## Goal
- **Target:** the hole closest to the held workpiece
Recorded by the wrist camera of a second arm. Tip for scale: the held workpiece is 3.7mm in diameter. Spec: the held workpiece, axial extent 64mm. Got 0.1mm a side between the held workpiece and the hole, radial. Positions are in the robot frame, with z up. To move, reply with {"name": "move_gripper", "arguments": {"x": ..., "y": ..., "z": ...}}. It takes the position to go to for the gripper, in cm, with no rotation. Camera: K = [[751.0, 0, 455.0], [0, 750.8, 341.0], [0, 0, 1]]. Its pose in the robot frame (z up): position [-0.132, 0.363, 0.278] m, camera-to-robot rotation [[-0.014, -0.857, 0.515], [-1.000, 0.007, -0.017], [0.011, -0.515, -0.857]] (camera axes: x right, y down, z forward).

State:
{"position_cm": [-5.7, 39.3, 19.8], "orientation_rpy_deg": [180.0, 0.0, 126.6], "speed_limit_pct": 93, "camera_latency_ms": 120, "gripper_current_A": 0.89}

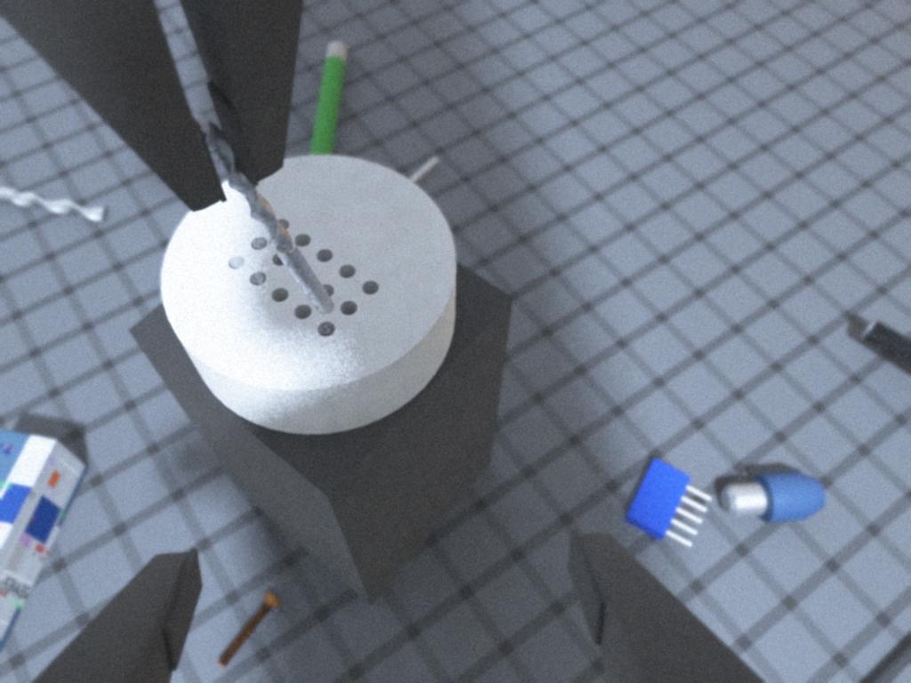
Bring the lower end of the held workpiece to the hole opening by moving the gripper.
{"name": "move_gripper", "arguments": {"x": -5.6, "y": 39.4, "z": 18.7}}

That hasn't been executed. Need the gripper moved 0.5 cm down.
{"name": "move_gripper", "arguments": {"x": -5.7, "y": 39.3, "z": 19.3}}
